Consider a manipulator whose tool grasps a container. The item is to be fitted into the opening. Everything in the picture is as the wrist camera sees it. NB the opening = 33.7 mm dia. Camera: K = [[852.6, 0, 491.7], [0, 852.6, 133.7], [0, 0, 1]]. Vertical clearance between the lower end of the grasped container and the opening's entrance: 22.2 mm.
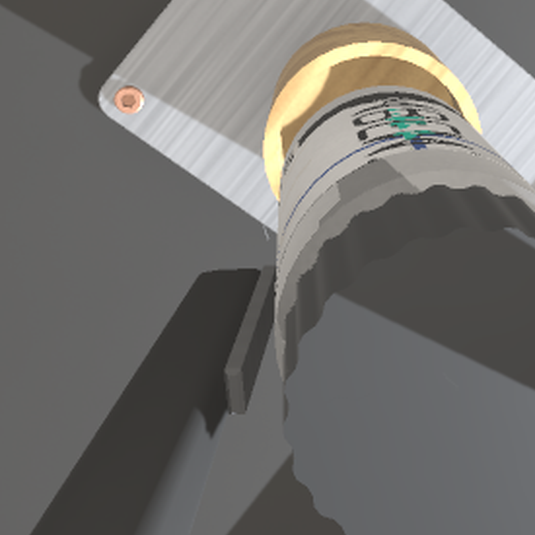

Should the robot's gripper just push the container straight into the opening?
Yes. It's lined up and straight, so slide it straight in.
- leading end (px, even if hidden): [385, 184]
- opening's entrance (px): [375, 150]
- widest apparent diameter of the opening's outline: 192 px
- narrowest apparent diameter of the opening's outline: 182 px
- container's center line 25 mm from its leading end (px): [407, 239]
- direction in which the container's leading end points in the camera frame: [-0.23, -0.22, 0.95]
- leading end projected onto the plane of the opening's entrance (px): [375, 148]
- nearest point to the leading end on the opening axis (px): [385, 187]
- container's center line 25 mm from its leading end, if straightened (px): [402, 243]
